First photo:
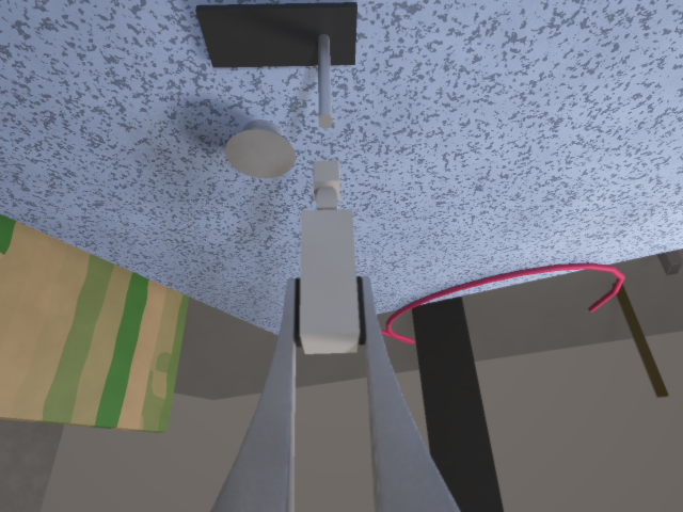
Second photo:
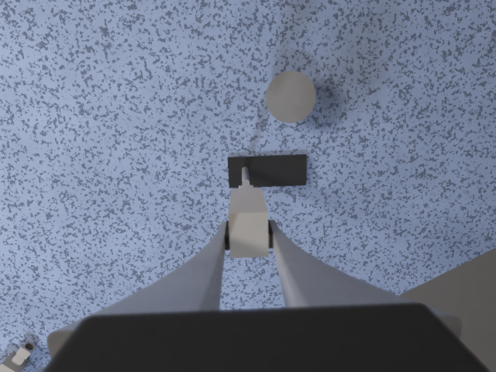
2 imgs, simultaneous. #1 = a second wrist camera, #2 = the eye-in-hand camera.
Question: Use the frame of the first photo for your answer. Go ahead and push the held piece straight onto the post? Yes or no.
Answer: Yes. It's lined up and straight, so slide it straight on.
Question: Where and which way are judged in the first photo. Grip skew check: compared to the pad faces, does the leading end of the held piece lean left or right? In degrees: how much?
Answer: 0.0°
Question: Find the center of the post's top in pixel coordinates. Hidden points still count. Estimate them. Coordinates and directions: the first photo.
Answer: [325, 121]
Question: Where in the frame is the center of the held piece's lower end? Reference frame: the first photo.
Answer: [326, 170]
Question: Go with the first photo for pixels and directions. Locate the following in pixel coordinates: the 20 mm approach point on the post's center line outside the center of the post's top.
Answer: [326, 157]
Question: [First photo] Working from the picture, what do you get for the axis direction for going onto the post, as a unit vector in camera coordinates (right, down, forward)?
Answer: [-0.03, -0.87, 0.49]
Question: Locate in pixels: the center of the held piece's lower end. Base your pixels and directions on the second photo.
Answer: [246, 193]
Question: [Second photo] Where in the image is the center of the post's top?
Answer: [245, 184]
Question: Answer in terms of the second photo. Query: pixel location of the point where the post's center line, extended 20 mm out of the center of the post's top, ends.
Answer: [246, 191]
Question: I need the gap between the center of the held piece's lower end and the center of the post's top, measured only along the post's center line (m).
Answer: 0.027
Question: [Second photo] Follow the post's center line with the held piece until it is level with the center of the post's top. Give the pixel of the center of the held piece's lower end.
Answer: [245, 184]
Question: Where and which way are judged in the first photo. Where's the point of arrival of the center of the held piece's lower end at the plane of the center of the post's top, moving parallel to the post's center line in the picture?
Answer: [325, 121]
